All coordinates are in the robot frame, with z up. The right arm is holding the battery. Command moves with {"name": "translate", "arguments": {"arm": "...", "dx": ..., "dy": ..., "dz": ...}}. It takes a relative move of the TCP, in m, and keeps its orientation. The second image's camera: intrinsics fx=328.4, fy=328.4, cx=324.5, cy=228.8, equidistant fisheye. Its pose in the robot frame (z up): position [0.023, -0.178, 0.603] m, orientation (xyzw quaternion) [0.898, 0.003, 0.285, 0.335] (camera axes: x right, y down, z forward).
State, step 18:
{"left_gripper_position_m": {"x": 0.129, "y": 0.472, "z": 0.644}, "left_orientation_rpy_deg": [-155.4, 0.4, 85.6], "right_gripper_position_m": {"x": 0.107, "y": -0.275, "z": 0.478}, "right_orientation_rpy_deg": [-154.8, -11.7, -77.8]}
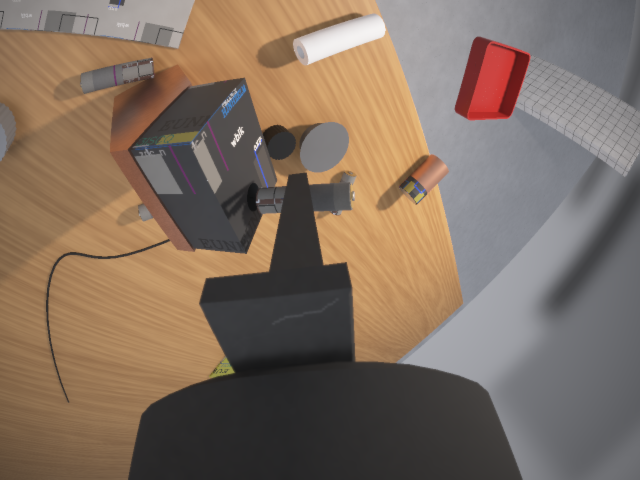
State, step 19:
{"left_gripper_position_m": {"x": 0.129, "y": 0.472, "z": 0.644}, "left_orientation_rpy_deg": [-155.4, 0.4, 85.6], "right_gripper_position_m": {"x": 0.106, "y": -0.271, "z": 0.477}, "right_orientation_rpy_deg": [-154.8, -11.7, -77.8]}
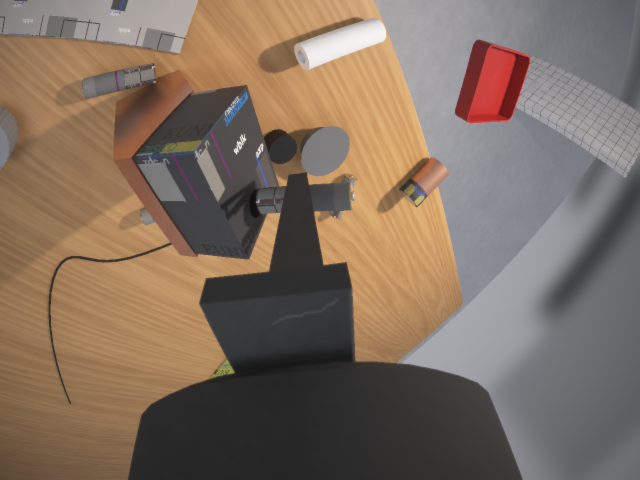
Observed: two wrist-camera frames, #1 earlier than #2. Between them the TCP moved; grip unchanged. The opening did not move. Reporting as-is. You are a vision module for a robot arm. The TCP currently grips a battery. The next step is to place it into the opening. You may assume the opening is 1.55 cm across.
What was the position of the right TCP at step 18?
{"x": 0.107, "y": -0.275, "z": 0.478}

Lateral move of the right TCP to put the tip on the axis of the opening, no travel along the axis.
{"name": "translate", "arguments": {"arm": "right", "dx": -0.002, "dy": 0.000, "dz": 0.002}}

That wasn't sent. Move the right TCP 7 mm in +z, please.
{"name": "translate", "arguments": {"arm": "right", "dx": 0.000, "dy": 0.000, "dz": 0.007}}

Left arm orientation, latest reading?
[-155.4, 0.4, 85.6]
